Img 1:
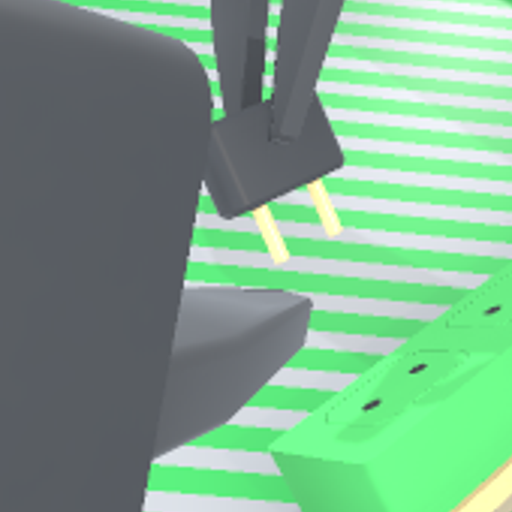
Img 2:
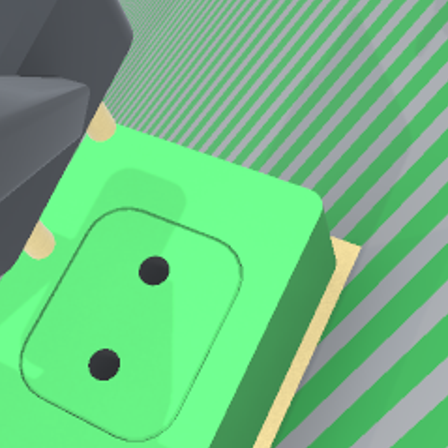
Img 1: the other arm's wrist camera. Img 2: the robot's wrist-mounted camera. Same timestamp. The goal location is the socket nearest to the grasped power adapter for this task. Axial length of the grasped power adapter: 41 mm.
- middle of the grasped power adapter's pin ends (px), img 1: (309, 247)
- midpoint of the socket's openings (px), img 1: (395, 386)
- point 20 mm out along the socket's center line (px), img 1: (364, 324)
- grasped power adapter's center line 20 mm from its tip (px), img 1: (280, 179)
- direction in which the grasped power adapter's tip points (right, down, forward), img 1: [0.41, 0.91, 0.11]
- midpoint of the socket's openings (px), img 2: (129, 316)
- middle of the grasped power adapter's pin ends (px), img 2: (72, 186)
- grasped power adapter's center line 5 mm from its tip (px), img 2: (61, 172)
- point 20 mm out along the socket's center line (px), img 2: (98, 270)
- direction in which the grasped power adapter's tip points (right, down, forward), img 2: [0.32, 0.45, 0.83]
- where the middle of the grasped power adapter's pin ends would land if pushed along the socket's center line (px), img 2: (149, 308)
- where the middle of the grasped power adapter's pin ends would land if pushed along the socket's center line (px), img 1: (382, 391)

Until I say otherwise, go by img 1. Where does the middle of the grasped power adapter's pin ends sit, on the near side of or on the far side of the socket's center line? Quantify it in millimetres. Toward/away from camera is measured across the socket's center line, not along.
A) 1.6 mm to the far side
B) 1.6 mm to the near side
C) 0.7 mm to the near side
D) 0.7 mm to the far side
D

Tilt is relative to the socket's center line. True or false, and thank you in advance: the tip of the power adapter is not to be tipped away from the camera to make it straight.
False

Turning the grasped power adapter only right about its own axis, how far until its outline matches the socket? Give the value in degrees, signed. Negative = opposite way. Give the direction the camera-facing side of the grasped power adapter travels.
0
